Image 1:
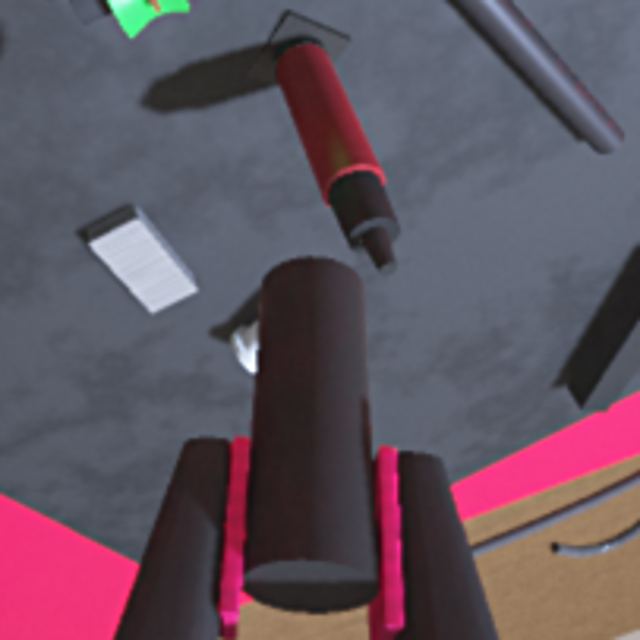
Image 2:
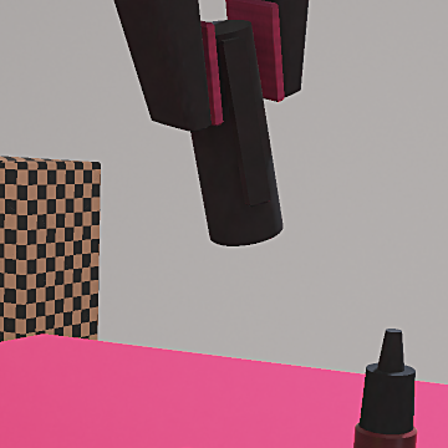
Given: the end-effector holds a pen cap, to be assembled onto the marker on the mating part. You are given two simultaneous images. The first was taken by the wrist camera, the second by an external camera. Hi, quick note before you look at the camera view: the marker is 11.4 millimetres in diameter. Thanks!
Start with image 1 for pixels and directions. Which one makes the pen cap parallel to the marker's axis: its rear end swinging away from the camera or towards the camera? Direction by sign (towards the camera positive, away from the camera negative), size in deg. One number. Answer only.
-7

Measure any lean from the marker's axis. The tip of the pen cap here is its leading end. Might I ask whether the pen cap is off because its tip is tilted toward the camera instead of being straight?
No

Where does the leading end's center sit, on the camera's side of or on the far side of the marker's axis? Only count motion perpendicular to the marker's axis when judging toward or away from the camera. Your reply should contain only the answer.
camera's side

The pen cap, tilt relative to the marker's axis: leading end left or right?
right

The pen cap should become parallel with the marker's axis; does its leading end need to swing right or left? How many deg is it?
left, 14 deg

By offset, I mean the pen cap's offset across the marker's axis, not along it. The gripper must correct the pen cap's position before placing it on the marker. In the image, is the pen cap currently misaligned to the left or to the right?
To the left

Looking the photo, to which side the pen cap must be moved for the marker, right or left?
Right
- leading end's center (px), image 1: (312, 289)
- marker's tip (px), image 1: (388, 269)
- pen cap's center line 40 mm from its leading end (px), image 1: (309, 578)
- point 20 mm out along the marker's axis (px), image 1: (427, 362)
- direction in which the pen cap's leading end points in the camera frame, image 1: [0.06, -0.69, 0.72]
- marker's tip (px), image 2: (393, 330)
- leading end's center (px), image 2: (246, 233)
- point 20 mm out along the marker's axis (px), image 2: (401, 234)
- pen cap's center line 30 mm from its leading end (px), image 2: (221, 86)
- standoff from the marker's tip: 18.2 mm
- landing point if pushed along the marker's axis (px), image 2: (242, 322)
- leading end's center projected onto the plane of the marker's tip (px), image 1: (281, 198)
